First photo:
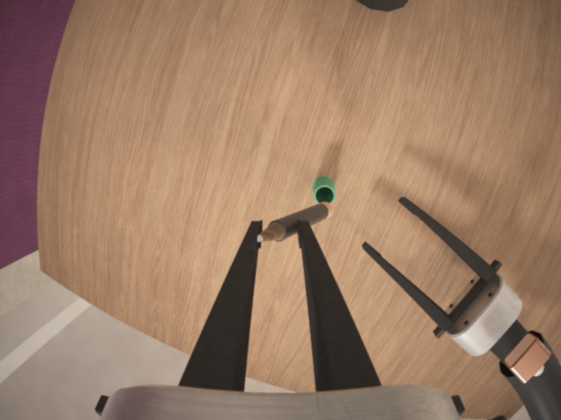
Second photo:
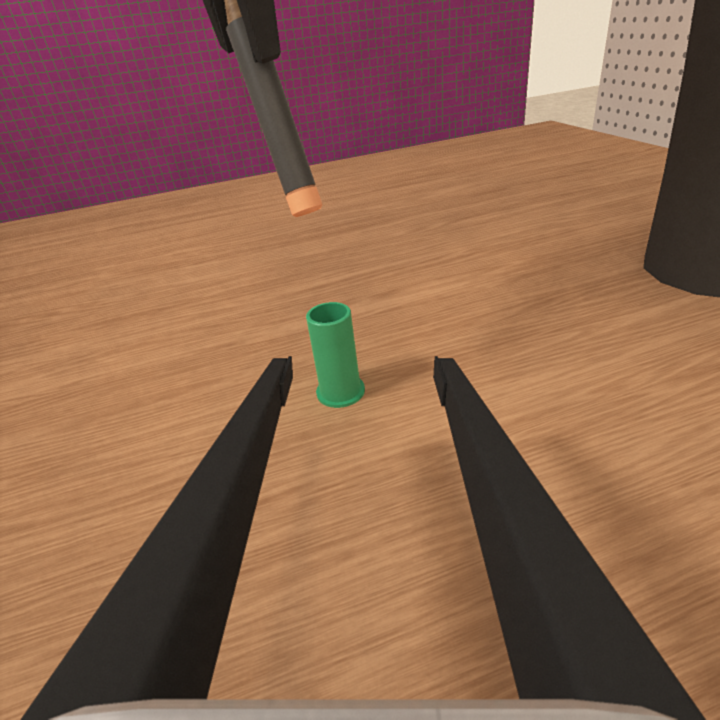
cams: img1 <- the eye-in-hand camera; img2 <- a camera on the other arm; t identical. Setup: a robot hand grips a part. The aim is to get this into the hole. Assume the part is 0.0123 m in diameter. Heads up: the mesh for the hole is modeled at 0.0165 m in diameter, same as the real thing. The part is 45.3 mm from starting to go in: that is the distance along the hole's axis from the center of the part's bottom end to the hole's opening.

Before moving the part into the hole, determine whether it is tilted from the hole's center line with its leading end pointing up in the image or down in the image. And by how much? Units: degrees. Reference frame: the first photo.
down, 2°

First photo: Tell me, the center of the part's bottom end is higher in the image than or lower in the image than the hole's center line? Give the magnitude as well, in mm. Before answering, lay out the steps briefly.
Leading end at (325, 209), hole at (324, 195)
Gap along the axis ≈ 45.3 mm
Pushed straight in, it lands at (324, 197)
Its miss has a component of 1.9 px down in the image
Scale that way ≈ 1.08 px/mm
Offset = 1.9 / 1.08 = 1.8 mm
So: lower, 1.8 mm
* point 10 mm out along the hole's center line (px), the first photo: (324, 197)
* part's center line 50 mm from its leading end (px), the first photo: (292, 224)
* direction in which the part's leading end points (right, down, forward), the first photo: [0.54, -0.21, 0.82]
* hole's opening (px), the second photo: (328, 312)
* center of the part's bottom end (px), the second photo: (308, 212)
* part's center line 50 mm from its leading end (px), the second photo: (260, 76)
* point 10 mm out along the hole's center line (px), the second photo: (325, 292)
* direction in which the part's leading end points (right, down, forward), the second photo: [0.32, 0.92, 0.22]
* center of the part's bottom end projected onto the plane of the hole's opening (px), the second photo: (325, 314)

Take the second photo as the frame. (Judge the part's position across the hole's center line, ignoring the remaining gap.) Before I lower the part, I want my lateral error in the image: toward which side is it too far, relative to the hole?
The left.

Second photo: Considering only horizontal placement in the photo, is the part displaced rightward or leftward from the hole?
It's displaced leftward.
